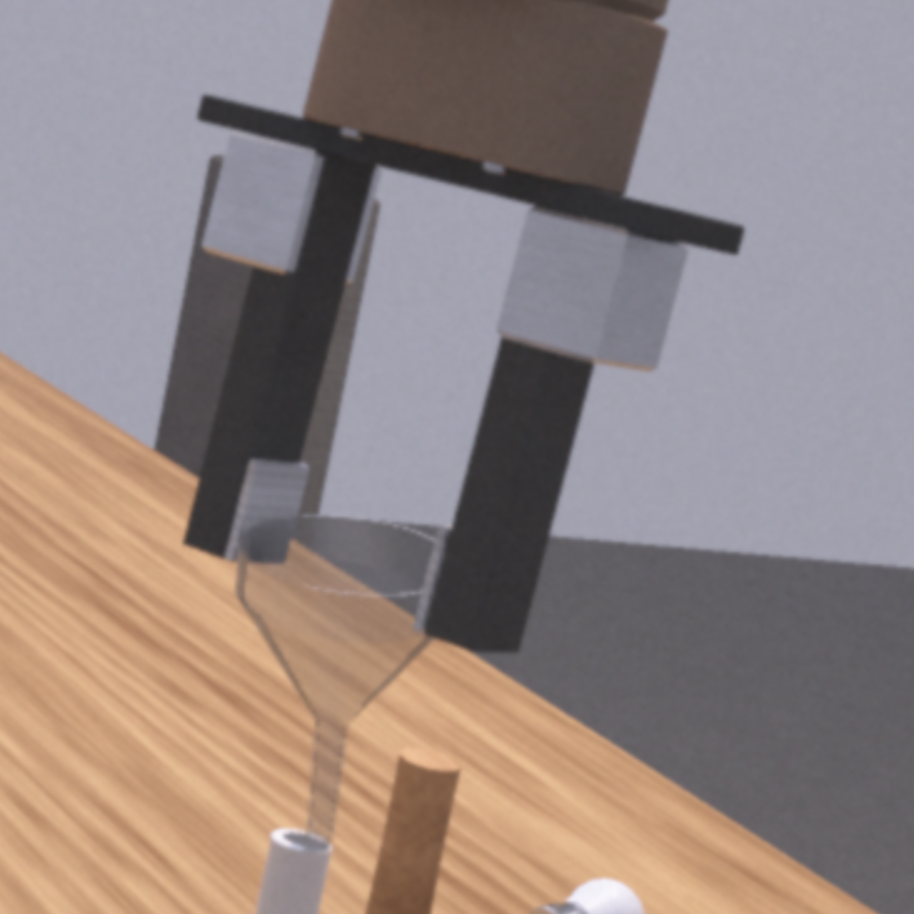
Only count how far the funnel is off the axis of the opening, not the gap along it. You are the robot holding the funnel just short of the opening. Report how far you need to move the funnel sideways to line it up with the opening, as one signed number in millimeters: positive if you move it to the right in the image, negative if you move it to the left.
-3.5 mm

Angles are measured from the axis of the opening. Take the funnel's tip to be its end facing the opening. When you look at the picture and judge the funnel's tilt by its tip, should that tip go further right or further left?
The tip should go further left.

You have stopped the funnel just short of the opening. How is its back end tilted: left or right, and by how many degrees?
Left, 5.0°

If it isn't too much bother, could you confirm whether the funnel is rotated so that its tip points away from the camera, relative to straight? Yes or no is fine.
Yes

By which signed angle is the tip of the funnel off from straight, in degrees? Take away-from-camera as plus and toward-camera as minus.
+7.9°

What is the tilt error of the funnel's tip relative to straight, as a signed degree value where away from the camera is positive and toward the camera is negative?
+7.9°
